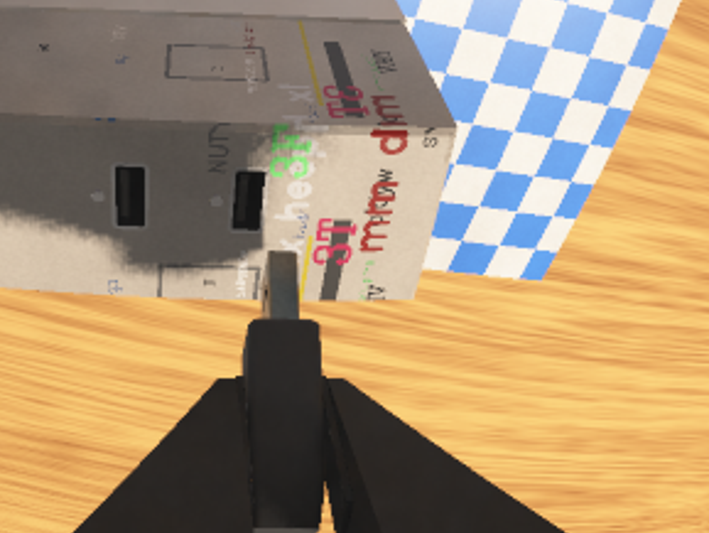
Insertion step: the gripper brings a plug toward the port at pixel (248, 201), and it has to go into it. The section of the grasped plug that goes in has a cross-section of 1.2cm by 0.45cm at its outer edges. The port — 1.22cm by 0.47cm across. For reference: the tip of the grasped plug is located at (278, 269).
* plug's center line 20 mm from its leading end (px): (280, 387)
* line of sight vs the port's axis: 38°
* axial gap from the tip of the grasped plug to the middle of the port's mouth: 10 mm
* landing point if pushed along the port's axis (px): (274, 230)

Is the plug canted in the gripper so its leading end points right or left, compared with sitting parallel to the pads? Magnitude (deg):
1° right

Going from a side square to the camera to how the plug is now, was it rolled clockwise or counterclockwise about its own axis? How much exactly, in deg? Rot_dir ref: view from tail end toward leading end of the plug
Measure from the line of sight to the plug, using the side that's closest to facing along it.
7° clockwise

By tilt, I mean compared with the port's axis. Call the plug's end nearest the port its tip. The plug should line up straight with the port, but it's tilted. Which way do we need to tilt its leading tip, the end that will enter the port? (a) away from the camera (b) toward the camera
a

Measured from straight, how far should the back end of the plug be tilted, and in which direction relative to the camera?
17°, toward the camera

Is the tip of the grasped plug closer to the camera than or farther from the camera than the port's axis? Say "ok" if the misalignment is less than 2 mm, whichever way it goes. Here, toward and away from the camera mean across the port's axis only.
farther

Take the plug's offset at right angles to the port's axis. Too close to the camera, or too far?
Too far.
